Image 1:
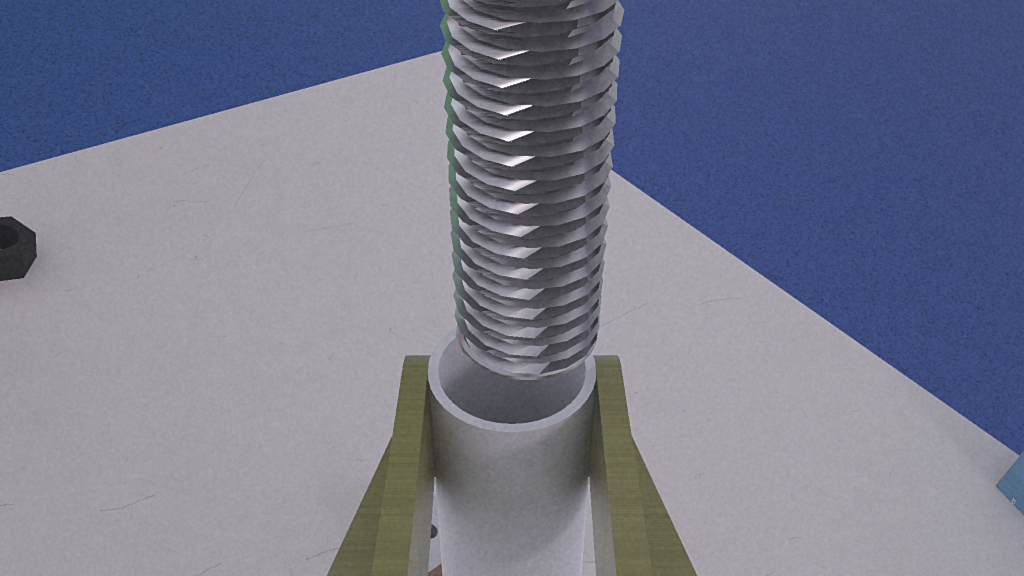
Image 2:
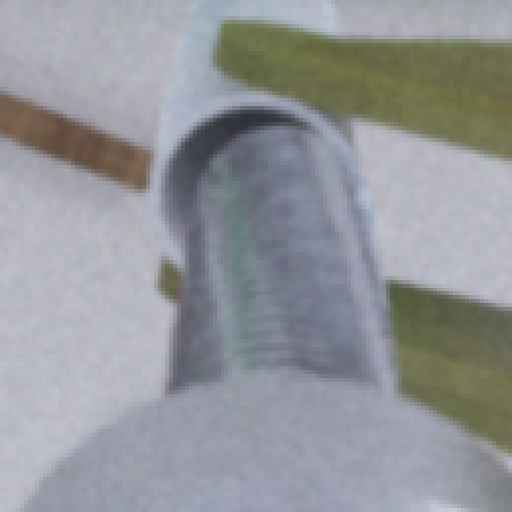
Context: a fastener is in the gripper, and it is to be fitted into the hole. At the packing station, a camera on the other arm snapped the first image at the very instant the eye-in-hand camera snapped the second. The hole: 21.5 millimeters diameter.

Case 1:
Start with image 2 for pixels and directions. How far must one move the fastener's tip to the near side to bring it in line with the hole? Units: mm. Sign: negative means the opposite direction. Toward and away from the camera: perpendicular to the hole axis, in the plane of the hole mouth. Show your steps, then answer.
Image 2: tip at (282, 211), hole at (254, 199)
Image 1: tip at (527, 332), hole at (512, 368)
Let g be the gap along the axis, d the offset away from image 2's camera, and s the offset to the right in image 2
s ≈ 3.1 mm
In image 2 it looks 1.2 mm out along the axis: 0.28 g + 0.96 d - 0.02 s = 1.2
In image 1 it looks 4.9 mm out along the axis: 0.71 g - 0.16 d - 0.69 s = 4.9
Solving: g = 9.6 mm, d = -1.5 mm
=> -1.5

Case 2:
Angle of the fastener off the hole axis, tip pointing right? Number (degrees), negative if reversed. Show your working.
Tip at (282, 211)
50 mm back along its center line: (281, 380)
If it were straight, that would be at (281, 380)
The difference has a component of 0.0 px right
At about 11.64 px/mm, that's 0.0 / 11.64 = 0.0 mm
Its rear end leans asin(0.0 / 50) = 0° that way
=> 0

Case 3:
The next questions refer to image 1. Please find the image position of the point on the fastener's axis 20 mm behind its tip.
(529, 215)

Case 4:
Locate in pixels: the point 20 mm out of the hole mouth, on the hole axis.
(512, 261)

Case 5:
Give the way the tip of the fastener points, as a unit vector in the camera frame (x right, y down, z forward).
[0.00, 0.76, 0.65]

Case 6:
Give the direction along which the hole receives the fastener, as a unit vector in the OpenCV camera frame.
[0.00, 0.76, 0.65]

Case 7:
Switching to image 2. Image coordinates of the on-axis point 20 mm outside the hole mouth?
(252, 253)

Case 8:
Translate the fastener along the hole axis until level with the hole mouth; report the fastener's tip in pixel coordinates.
(282, 187)

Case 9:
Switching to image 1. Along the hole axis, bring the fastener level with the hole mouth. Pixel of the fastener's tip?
(526, 381)
